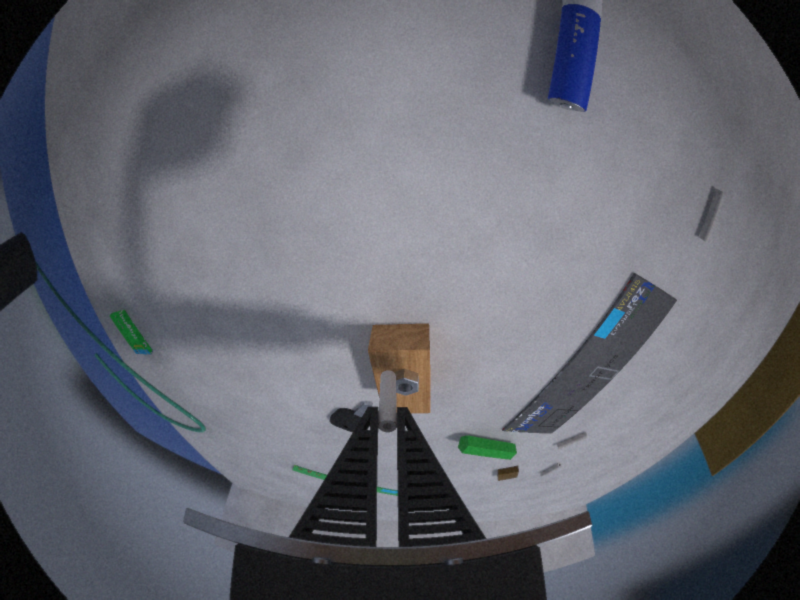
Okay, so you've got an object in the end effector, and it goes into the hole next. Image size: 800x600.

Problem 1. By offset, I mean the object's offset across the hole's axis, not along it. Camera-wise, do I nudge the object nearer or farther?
farther
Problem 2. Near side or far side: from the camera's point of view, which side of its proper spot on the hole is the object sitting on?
Near side
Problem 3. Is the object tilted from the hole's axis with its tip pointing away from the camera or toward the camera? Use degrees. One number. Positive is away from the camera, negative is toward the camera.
+17
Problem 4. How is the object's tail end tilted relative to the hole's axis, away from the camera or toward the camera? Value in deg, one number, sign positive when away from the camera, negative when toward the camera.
-17
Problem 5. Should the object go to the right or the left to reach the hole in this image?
The right
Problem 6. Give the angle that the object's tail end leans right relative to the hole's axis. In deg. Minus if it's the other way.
+4
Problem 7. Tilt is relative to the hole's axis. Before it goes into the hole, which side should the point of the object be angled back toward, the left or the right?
It should be angled back toward the right.
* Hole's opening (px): (405, 387)
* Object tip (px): (388, 376)
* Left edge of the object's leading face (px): (380, 376)
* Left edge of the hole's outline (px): (397, 387)
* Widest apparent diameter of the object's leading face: 15 px
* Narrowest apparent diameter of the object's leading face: 12 px
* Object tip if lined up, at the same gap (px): (404, 390)
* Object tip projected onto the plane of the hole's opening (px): (388, 373)
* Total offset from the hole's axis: 13 mm
